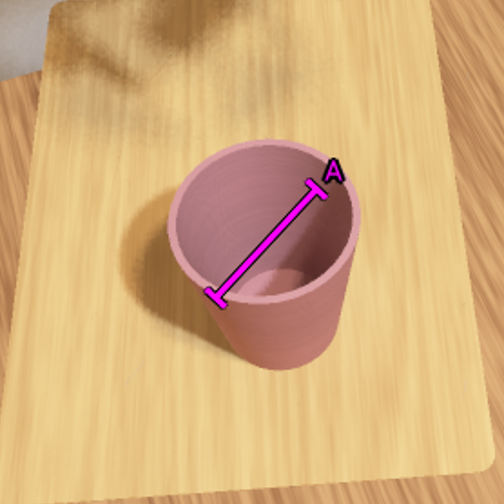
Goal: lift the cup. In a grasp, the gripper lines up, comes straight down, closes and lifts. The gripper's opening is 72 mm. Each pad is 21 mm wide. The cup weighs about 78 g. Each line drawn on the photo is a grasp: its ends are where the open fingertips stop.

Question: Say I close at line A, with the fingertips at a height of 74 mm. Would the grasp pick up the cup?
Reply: No
